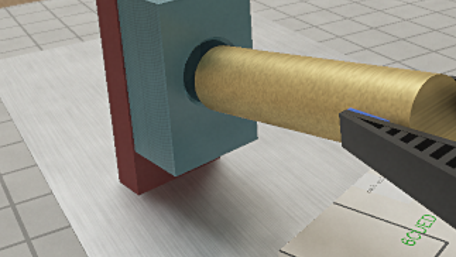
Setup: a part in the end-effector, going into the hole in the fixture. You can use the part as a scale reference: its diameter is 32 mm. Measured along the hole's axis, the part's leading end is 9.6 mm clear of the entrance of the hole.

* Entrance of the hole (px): [212, 72]
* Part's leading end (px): [221, 78]
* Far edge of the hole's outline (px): [233, 81]
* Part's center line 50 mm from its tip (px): [292, 91]
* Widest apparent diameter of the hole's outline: 65 px
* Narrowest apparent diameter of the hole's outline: 48 px
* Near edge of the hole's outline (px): [189, 62]
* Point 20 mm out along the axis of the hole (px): [238, 82]
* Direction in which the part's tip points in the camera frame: [-0.63, -0.06, 0.78]
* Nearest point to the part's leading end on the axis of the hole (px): [224, 77]
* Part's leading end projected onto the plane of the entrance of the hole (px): [209, 73]
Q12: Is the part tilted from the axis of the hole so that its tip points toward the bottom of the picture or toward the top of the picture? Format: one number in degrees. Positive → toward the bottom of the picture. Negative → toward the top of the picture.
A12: +7
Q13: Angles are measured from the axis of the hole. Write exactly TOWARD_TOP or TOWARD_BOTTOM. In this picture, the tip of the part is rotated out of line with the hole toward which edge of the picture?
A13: TOWARD_BOTTOM
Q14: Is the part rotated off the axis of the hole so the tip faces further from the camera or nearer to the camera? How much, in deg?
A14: Further, 5°
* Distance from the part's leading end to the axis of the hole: 1.7 mm
